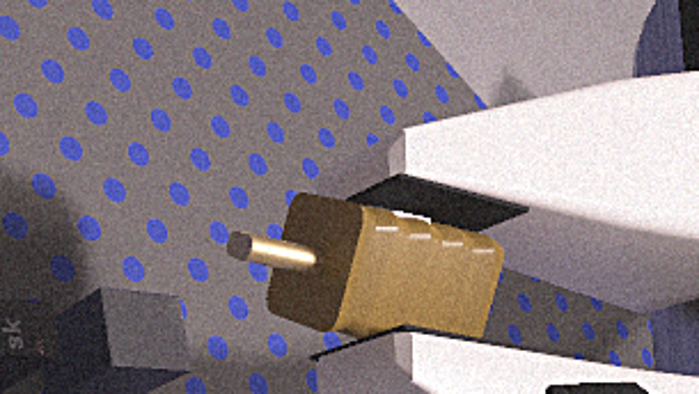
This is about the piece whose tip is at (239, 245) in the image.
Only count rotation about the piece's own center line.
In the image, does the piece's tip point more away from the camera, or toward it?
toward

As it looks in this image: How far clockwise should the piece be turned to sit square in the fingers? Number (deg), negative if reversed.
-26

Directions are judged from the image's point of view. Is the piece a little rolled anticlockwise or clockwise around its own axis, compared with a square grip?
clockwise

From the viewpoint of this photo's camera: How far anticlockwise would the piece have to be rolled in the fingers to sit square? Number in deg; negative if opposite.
26

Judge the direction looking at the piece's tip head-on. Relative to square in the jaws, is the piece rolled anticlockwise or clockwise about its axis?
clockwise
